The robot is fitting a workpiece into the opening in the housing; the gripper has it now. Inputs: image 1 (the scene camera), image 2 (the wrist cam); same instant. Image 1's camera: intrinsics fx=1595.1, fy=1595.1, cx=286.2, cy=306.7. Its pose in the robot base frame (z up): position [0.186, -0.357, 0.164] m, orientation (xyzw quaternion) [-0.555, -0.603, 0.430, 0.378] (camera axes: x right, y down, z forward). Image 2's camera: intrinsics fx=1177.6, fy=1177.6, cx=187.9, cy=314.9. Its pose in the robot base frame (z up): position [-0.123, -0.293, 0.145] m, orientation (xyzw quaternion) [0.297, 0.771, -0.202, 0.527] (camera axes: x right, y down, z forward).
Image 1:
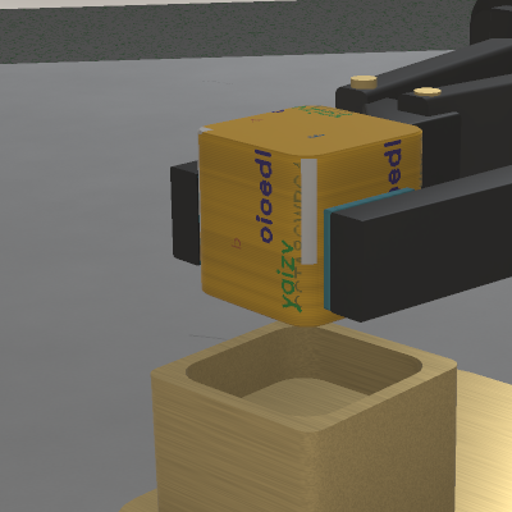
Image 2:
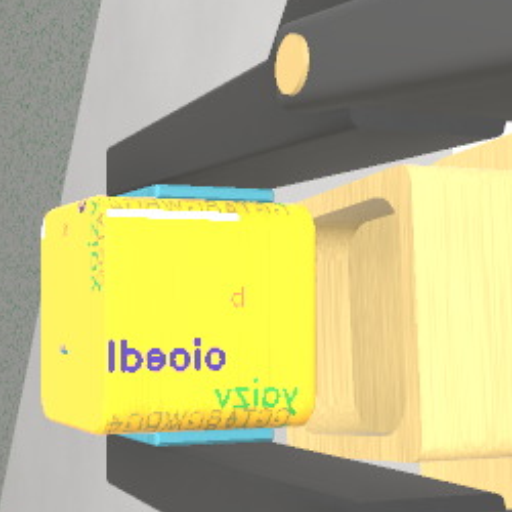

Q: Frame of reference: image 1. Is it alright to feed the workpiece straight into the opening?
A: No. Turn the workpiece 4° counterclockwise, as seen from its tail end. Move the workpiece 1.1 mm left and 2.0 mm to the near side. Then slide it straight in.
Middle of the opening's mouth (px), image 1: (304, 368)
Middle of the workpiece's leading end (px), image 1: (310, 290)
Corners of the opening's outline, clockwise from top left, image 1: (170, 372), (299, 321), (437, 363), (310, 423)
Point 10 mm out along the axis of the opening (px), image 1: (302, 303)
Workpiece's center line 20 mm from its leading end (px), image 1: (309, 156)
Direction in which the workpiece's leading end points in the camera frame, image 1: [0.01, 0.94, 0.33]
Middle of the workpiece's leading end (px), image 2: (267, 315)
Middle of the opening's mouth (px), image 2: (343, 321)
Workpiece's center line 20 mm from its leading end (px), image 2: (103, 315)
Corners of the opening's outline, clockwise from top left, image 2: (289, 225), (398, 189), (408, 437), (296, 433)
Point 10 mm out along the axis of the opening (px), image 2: (268, 321)
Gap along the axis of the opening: 11.2 mm
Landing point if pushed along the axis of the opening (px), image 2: (351, 315)
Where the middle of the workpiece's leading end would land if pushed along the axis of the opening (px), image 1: (311, 362)
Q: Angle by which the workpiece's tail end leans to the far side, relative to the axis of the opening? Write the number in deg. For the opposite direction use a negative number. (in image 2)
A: -1
